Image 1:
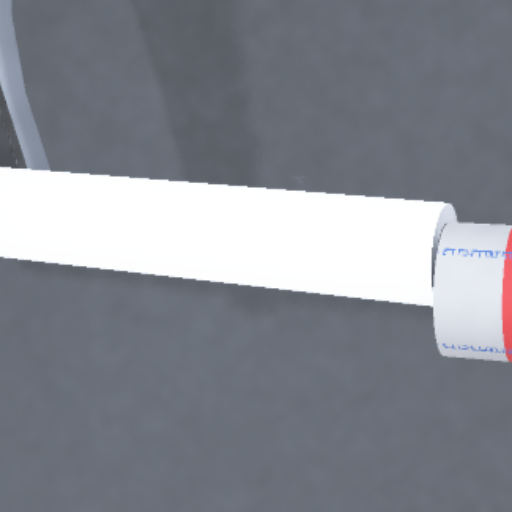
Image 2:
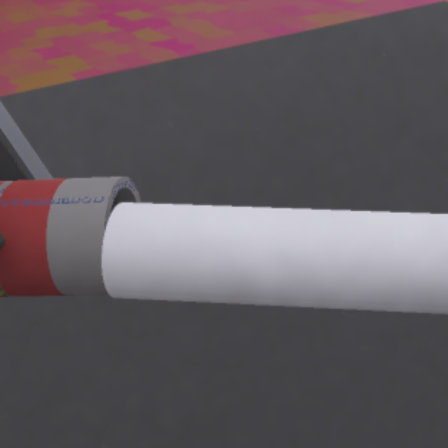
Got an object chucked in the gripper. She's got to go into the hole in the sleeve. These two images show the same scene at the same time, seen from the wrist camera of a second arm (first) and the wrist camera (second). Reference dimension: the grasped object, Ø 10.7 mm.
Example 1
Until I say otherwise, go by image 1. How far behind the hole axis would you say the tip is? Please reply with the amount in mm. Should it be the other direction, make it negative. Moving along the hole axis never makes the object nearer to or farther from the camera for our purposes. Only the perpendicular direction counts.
0
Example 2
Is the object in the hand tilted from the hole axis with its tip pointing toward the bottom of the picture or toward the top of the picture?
down
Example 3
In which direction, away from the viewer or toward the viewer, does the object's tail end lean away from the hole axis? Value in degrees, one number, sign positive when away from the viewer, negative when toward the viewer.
3
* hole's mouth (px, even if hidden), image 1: [447, 288]
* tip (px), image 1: [445, 254]
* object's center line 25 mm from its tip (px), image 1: [229, 233]
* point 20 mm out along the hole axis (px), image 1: [266, 276]
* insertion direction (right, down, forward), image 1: [0.94, 0.00, -0.33]
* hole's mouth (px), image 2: [125, 234]
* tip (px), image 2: [119, 249]
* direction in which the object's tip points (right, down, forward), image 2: [-0.99, -0.01, 0.14]
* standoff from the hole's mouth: 0 mm
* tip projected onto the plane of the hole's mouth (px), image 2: [115, 250]
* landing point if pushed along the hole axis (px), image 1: [449, 255]
